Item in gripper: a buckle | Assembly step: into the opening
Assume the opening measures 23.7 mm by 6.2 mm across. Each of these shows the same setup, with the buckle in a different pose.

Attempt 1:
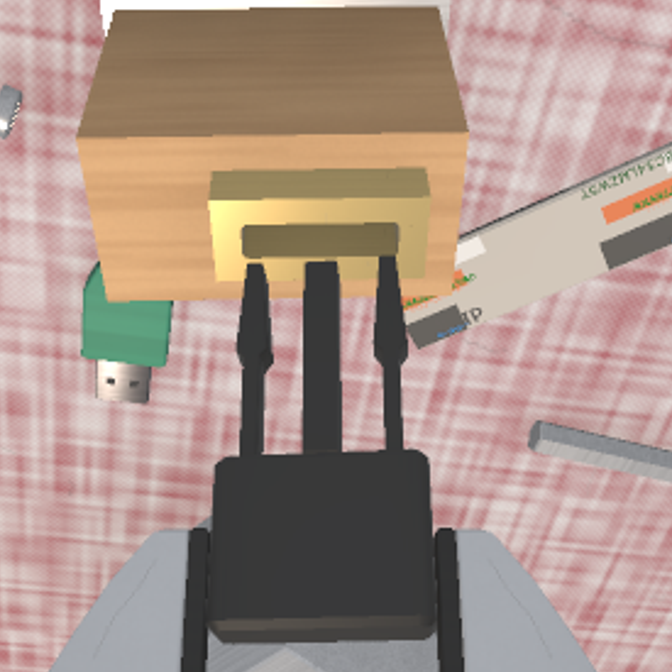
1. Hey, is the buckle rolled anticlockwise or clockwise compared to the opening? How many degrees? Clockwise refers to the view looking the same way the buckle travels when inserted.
anticlockwise, 6°

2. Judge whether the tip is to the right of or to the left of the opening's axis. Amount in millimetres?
right, 0.2 mm
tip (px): (322, 270)
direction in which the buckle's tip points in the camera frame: [0.00, -0.89, 0.46]

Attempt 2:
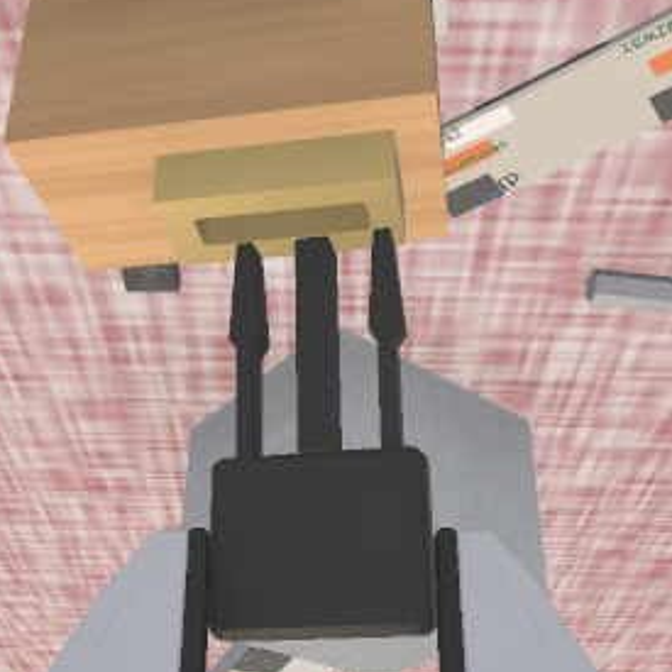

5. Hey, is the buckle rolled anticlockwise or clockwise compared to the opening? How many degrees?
anticlockwise, 2°

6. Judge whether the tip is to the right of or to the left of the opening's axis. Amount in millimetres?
right, 4.6 mm
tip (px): (316, 244)
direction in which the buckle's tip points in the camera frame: [-0.02, -0.96, 0.29]

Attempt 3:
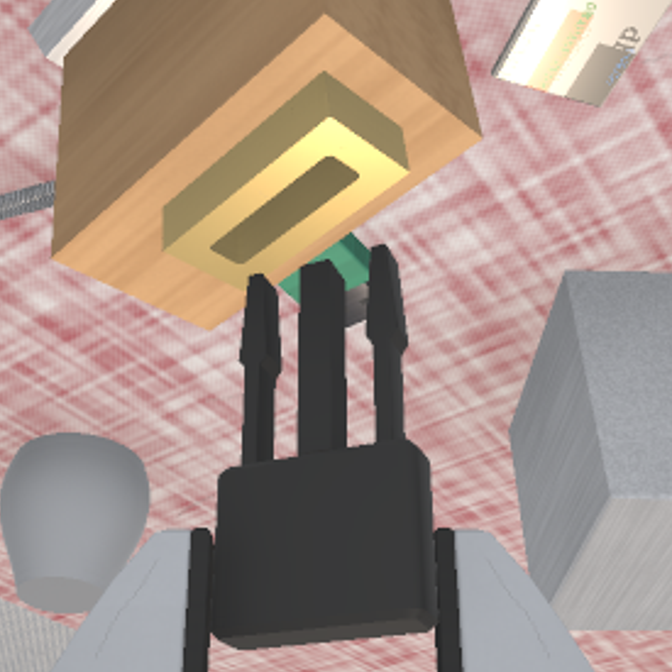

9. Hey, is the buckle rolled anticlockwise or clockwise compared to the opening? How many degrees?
clockwise, 22°

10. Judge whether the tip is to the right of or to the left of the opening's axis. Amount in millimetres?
right, 4.7 mm
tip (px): (322, 270)
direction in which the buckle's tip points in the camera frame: [0.00, -0.89, 0.46]

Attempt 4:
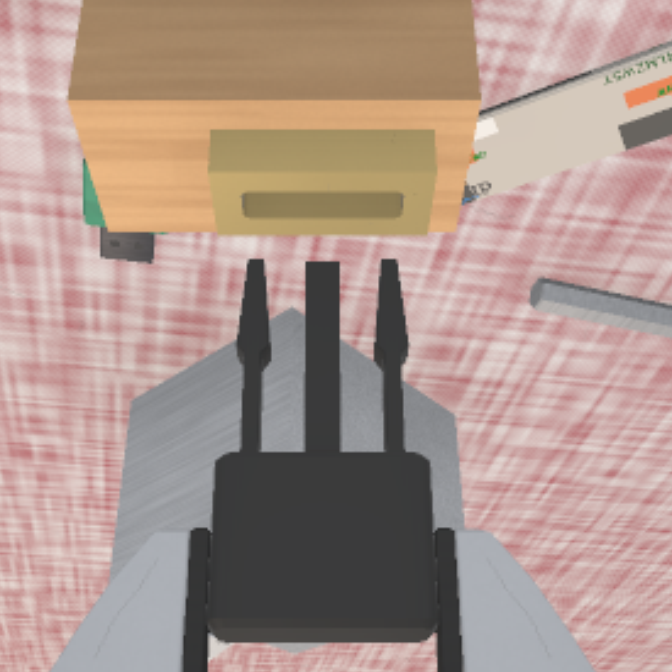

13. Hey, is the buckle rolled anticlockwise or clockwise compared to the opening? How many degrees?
0°

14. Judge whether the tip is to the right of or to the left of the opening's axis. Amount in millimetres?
0.0 mm
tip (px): (322, 270)
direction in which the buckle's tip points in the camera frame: [0.00, -0.89, 0.46]

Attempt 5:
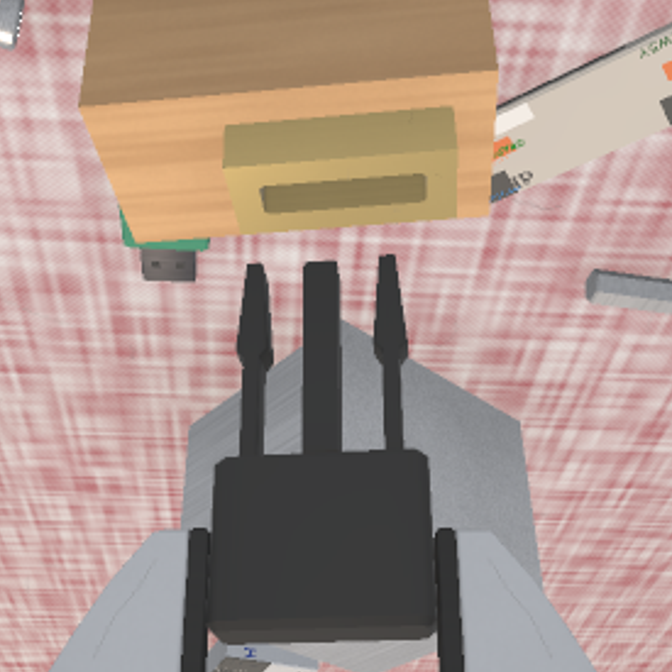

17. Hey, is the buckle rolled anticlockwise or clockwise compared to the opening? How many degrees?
anticlockwise, 1°

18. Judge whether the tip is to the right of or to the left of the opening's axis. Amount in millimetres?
left, 3.3 mm
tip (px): (322, 270)
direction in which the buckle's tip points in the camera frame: [0.00, -0.89, 0.46]
